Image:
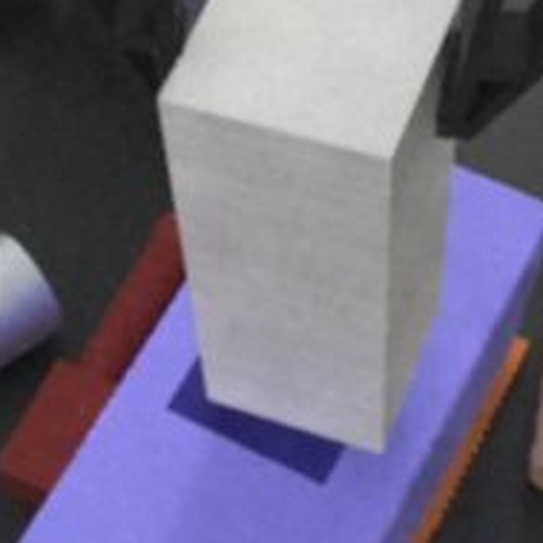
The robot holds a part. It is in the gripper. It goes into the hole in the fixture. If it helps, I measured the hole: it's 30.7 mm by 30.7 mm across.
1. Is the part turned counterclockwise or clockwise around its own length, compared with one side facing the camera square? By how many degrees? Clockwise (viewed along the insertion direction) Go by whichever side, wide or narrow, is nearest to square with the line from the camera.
22° clockwise
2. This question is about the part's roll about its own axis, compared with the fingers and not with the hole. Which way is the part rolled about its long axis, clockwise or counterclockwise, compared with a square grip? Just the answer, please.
Clockwise
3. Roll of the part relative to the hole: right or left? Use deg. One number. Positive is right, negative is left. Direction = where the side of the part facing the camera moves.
6
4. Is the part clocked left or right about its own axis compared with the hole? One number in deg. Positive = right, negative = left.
6
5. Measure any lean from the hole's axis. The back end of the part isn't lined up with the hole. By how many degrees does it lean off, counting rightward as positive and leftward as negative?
-5°
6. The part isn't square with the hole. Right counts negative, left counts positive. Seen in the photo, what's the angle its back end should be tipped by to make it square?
-5°
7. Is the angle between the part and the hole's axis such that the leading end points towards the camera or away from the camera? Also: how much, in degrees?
2° towards
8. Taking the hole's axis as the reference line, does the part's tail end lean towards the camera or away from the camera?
Away
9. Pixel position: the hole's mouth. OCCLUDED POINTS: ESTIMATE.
(284, 377)
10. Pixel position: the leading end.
(325, 351)
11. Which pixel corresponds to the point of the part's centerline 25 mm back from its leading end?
(322, 269)
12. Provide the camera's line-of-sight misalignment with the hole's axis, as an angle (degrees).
28
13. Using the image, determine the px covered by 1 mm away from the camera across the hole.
5.1
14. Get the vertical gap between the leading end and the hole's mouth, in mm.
11
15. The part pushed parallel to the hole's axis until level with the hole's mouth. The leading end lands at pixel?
(321, 380)
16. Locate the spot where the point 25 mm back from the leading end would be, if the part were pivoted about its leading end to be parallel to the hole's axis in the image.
(335, 274)
